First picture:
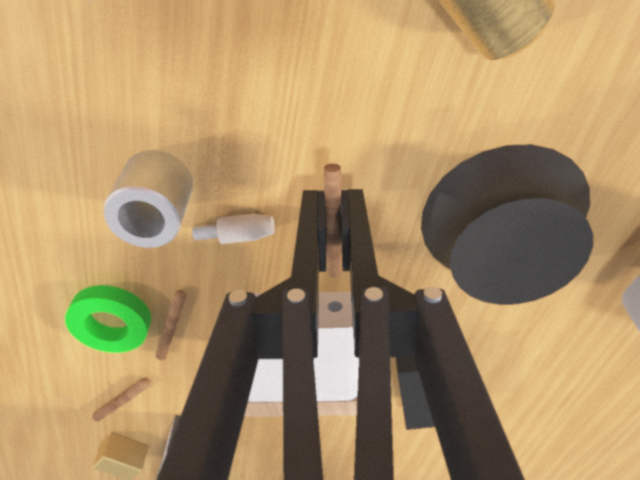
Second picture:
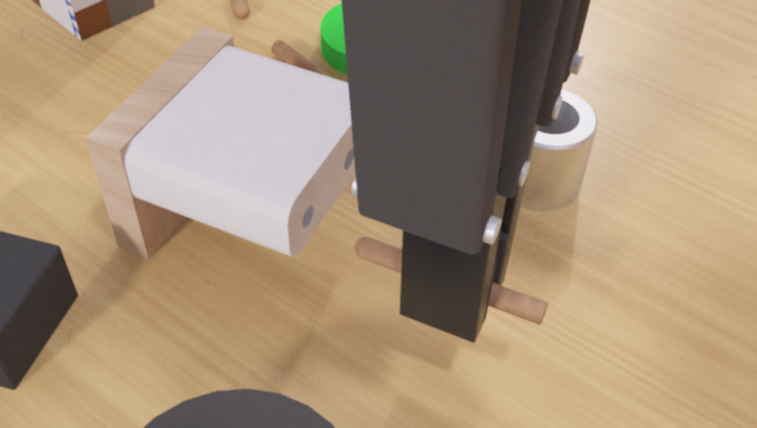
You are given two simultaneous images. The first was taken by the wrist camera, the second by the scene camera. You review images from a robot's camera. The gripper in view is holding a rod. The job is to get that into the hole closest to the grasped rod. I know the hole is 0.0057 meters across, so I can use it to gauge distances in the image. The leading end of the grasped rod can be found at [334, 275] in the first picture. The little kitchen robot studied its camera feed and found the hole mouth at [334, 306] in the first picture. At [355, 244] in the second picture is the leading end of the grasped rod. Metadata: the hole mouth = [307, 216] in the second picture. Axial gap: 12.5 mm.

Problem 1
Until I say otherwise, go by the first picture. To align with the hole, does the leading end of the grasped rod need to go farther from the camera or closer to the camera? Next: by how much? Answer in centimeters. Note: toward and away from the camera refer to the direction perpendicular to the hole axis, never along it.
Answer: closer, 0.35 cm
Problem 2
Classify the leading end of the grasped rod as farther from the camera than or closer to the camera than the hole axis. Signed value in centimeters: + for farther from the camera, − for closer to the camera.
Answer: 0.35
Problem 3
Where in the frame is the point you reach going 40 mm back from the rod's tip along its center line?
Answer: [332, 184]
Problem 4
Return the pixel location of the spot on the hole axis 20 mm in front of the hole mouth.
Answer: [334, 266]
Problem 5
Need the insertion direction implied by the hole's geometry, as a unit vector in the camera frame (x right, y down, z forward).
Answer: [0.03, 0.78, 0.63]
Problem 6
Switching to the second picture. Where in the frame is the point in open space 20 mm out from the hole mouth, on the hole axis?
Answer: [385, 245]
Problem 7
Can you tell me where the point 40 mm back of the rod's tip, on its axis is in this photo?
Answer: [517, 304]
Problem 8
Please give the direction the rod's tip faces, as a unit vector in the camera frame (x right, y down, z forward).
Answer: [-0.91, -0.32, 0.28]
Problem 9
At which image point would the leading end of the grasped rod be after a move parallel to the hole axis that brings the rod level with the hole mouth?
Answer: [308, 227]
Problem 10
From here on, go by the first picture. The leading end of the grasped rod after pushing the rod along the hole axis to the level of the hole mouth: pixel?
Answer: [334, 299]
